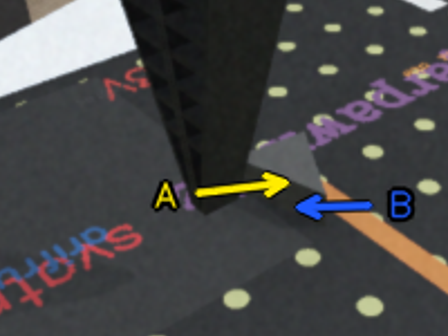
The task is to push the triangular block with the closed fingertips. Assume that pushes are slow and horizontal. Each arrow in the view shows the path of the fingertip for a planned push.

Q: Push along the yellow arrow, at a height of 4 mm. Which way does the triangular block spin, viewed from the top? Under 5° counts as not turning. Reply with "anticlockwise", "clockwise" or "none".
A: clockwise
